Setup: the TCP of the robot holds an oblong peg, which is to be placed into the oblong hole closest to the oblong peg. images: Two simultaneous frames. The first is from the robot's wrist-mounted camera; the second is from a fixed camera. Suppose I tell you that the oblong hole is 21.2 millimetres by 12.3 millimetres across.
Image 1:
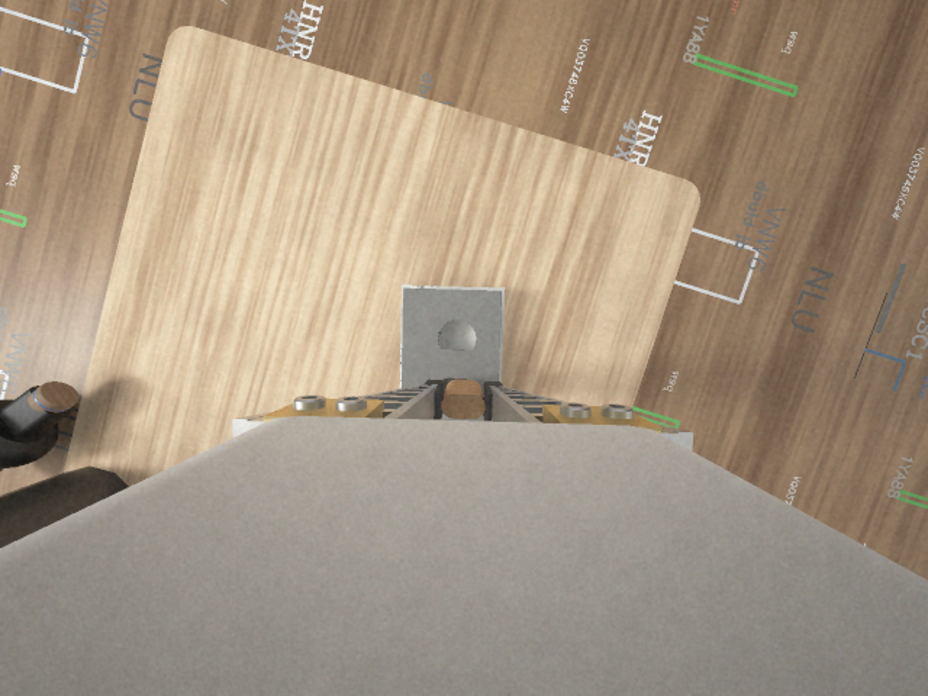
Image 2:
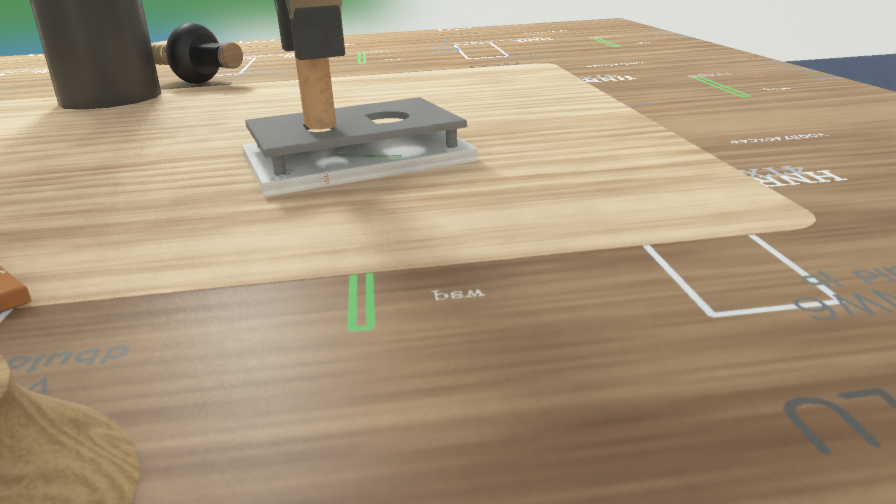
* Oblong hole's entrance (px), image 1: (455, 388)
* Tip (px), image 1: (463, 389)
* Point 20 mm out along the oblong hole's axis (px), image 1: (454, 394)
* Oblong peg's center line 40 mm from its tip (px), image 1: (463, 403)
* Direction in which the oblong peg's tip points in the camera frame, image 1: [0.00, -0.06, 1.00]
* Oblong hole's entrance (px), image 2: (318, 126)
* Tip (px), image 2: (320, 123)
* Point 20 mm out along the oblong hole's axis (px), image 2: (313, 80)
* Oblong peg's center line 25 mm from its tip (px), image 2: (312, 64)
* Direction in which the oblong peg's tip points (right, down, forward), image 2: [0.05, 0.91, 0.40]
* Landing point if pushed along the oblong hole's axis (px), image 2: (320, 128)
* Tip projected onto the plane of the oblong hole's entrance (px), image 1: (463, 388)
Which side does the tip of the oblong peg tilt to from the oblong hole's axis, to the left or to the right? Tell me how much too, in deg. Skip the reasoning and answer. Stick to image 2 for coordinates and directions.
0 degrees
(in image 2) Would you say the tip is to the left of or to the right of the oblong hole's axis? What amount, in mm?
Right, 1 mm
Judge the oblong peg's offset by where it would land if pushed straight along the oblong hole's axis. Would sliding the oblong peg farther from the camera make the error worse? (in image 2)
No
